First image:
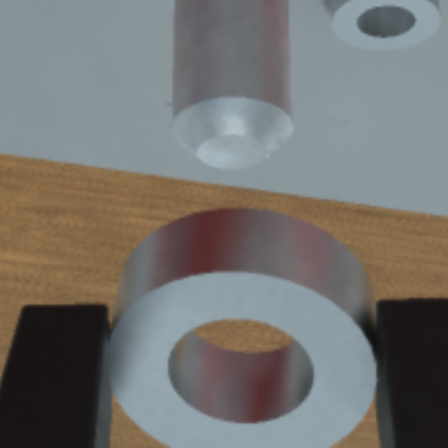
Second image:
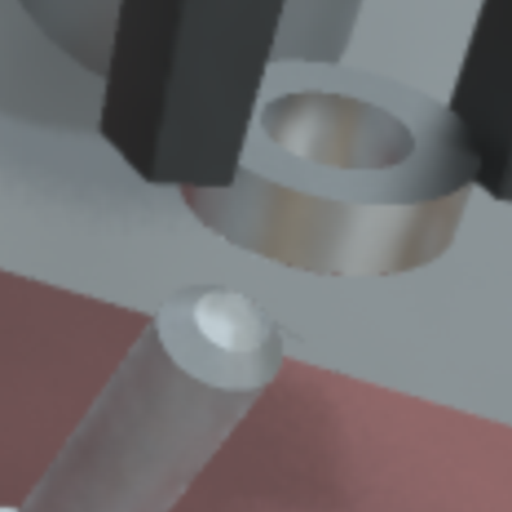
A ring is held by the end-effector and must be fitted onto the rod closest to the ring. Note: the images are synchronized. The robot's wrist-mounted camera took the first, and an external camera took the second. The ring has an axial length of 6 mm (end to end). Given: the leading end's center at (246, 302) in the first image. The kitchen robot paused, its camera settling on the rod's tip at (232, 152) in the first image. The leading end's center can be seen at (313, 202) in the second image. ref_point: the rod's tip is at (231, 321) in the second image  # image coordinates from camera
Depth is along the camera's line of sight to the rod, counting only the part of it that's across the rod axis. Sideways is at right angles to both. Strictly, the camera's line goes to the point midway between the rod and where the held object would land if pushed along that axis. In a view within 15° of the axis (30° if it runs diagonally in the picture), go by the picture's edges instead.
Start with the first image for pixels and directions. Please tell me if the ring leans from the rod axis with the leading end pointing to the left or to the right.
right
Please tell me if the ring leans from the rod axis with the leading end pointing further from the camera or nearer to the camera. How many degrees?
19 degrees further
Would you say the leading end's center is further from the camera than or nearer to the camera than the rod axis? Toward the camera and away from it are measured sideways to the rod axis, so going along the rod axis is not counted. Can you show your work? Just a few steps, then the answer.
The first image: leading end at (246, 302), rod at (232, 152)
The second image: leading end at (313, 202), rod at (231, 321)
Let g be the gap along the axis, d the offset away from the first image's camera, and s the offset to the right in the first image
s ≈ 0.9 mm
In the first image it looks 10.1 mm out along the axis: 0.89 g + 0.46 d = 10.1
In the second image it looks 9.7 mm out along the axis: 0.69 g - 0.55 d + 0.46 s = 9.7
Solving: g = 12.2 mm, d = -1.6 mm
Final answer: nearer
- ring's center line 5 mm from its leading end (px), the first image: (241, 360)
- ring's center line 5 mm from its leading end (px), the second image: (333, 141)
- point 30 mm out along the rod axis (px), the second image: (431, 50)
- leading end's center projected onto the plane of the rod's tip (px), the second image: (238, 304)
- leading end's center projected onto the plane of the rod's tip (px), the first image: (244, 142)
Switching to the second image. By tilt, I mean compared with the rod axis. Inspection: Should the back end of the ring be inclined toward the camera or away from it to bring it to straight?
The back end should be inclined 12° toward the camera.
